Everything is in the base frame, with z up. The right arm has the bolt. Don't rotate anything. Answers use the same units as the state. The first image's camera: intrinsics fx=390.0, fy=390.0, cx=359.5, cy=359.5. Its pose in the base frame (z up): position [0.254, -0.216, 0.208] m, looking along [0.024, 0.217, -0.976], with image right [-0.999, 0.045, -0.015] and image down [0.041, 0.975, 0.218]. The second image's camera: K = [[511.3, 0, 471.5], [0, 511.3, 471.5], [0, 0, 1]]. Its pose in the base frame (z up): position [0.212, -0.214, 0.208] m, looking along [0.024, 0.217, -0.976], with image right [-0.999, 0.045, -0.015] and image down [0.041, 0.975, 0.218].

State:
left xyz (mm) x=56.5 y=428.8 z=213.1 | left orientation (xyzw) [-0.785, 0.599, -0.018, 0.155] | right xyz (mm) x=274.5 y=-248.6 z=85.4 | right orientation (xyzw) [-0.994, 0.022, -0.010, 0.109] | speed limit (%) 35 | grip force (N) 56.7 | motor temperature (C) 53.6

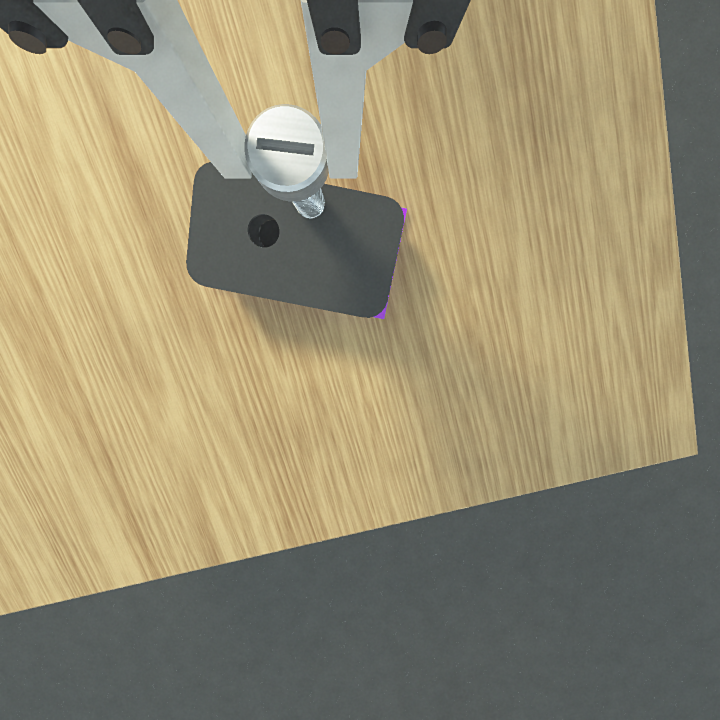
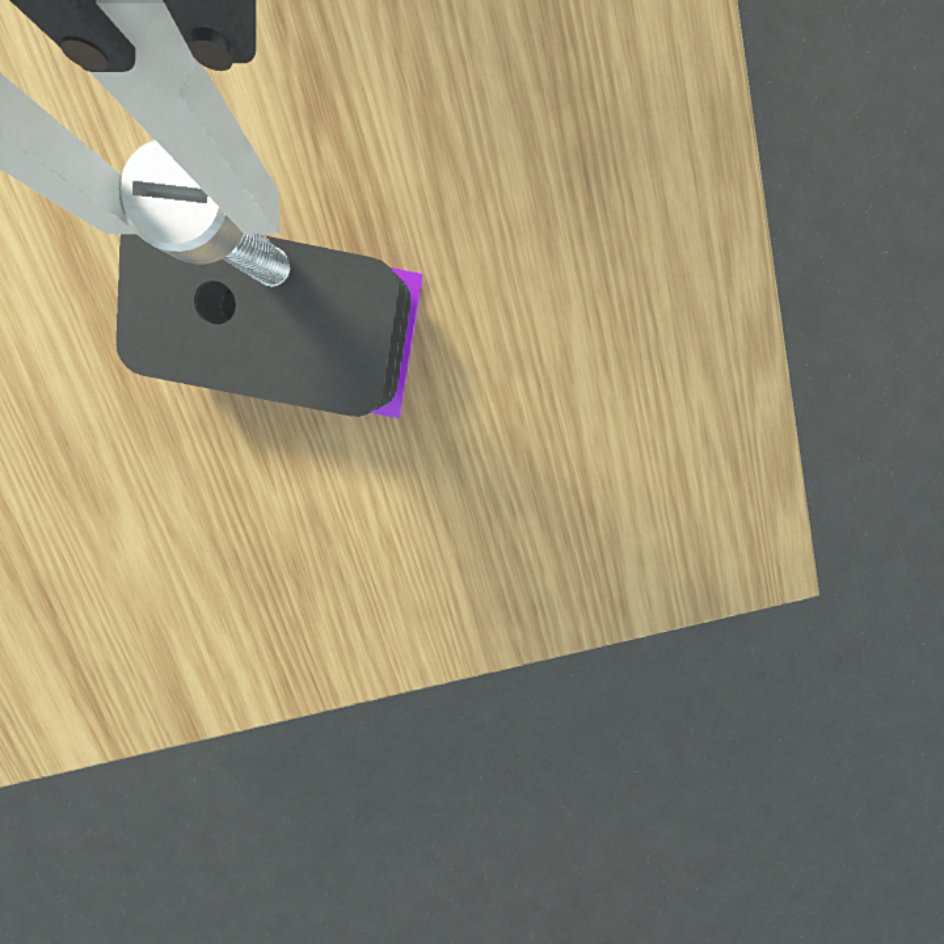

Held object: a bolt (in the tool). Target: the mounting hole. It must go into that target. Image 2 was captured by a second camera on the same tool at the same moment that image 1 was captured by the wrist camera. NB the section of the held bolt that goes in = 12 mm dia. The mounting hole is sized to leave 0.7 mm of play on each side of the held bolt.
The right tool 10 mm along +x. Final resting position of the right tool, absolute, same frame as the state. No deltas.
x=284.5 y=-248.6 z=85.4
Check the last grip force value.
56.7 N
